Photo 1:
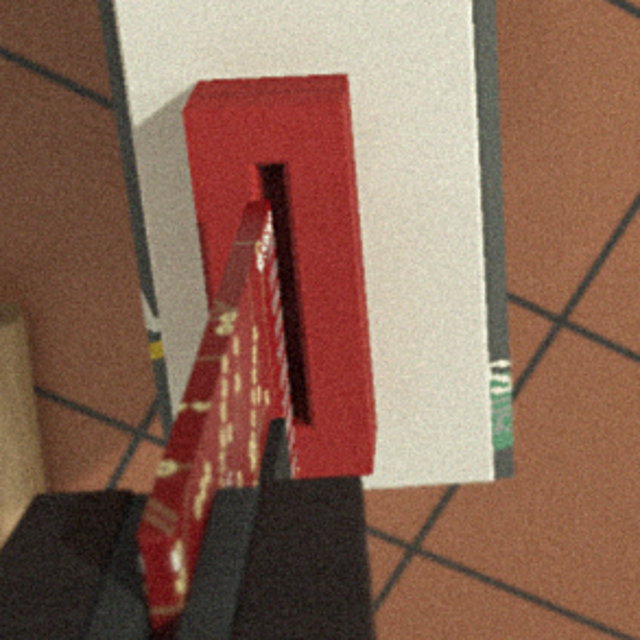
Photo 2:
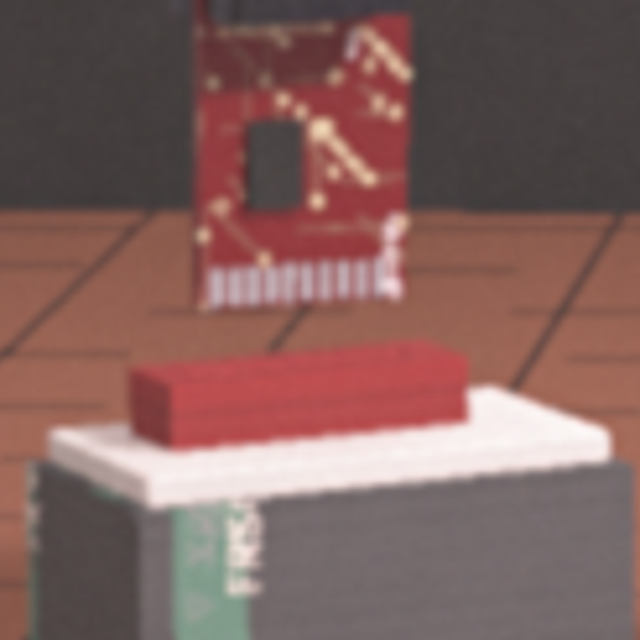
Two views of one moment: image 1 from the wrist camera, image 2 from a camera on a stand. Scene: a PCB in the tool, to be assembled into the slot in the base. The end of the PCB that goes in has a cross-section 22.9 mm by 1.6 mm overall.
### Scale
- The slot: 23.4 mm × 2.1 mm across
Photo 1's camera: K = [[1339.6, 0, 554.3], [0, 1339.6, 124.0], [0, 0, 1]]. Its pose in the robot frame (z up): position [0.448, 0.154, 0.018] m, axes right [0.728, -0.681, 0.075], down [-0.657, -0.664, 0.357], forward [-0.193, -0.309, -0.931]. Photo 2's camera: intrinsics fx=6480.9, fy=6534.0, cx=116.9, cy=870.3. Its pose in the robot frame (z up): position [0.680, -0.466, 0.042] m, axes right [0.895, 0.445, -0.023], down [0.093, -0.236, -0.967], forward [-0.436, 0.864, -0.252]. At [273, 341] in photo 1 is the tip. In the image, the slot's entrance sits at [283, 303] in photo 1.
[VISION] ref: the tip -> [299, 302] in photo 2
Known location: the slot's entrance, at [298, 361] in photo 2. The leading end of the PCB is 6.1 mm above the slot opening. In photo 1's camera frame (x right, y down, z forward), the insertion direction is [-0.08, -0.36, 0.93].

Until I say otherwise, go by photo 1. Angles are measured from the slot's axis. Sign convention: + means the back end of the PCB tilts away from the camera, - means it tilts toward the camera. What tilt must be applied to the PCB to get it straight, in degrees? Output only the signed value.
+2
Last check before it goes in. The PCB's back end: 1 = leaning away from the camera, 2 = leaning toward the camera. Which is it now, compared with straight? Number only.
2
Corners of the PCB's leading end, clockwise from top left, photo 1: [247, 199], [269, 198], [298, 471], [277, 473]
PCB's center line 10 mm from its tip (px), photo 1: [257, 413]
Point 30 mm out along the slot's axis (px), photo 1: [224, 554]
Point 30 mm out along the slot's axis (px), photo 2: [294, 66]
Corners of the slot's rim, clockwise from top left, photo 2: [189, 370], [398, 350], [406, 353], [197, 373]
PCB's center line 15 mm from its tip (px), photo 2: [301, 155]
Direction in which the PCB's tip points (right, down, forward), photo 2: [0.00, 0.97, 0.26]
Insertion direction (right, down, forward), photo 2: [0.02, 0.97, 0.25]
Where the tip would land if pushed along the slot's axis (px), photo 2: [300, 361]
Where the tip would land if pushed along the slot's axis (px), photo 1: [283, 301]
